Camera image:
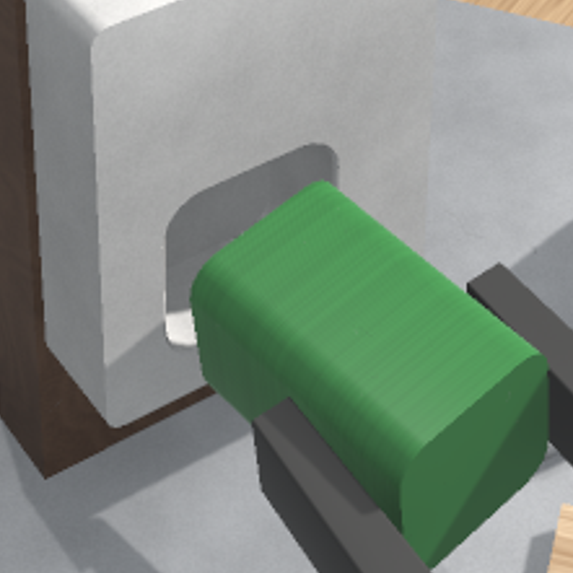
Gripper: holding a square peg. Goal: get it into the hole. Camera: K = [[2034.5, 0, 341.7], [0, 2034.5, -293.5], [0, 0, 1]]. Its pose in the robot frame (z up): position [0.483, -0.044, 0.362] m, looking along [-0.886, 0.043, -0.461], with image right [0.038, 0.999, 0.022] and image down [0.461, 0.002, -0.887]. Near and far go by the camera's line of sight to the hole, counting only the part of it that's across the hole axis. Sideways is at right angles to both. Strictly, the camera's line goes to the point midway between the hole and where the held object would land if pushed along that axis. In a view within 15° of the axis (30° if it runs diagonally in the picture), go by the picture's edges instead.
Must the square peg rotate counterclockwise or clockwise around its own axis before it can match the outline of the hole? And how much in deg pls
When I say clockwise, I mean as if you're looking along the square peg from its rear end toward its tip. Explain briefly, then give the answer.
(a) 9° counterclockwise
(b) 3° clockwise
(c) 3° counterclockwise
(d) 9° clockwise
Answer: Across its tip, its midline runs from x=196, y=338 to x=338, y=229
Matched to the hole, that would run from x=195, y=328 to x=338, y=239
So it's rolled about 9° counterclockwise
Answer: d
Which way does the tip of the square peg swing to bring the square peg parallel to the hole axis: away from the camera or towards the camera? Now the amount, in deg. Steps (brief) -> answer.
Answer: Tip at x=269, y=282
50 mm back along its center line: x=442, y=434
If it were straight, that would be at x=418, y=441
The difference has a component of 14.4 px away from the camera
At about 2.9 px/mm, that's 14.4 / 2.9 = 5.0 mm
Its rear end leans asin(5.0 / 50) = 6° that way, so its tip points towards the camera
Answer: Away, 6°
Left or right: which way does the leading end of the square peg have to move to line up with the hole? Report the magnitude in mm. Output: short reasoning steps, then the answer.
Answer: Tip at x=269, y=282, hole at x=253, y=249
Gap along the axis ≈ 9.6 mm
Pushed straight in, it lands at x=243, y=255
Its miss has a component of 11.5 px left
Scale that way ≈ 4.95 px/mm
Offset = 11.5 / 4.95 = 2.3 mm
Answer: Right, 2.3 mm
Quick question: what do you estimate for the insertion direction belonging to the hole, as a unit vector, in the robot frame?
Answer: [-0.84, -0.55, 0.00]
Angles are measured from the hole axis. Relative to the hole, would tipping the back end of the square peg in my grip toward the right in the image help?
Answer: No
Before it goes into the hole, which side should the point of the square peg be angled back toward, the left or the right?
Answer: It should be angled back toward the right.
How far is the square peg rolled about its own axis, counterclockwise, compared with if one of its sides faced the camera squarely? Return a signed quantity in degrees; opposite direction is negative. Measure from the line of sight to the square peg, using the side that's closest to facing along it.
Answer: -25
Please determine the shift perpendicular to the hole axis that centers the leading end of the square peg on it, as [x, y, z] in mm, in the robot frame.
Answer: [-1.3, 2.0, 0.5]
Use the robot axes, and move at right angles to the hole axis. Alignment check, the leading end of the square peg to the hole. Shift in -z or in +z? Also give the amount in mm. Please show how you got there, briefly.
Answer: Move right ≈ 2.3 mm, along [-0.47, 0.72, 0.51]
Move away from the camera ≈ 0.8 mm, along [-0.28, 0.43, -0.86]
z: 2.3 × 0.51 + 0.8 × -0.86 = 0.5 mm
Answer: +z, 0.5 mm
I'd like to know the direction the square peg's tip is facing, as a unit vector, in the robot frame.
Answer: [-0.76, -0.65, 0.04]
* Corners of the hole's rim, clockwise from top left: x=165, y=209, x=336, y=134, x=332, y=284, x=169, y=364
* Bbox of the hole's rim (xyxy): [165, 134, 336, 364]
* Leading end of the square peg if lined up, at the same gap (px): x=278, y=276
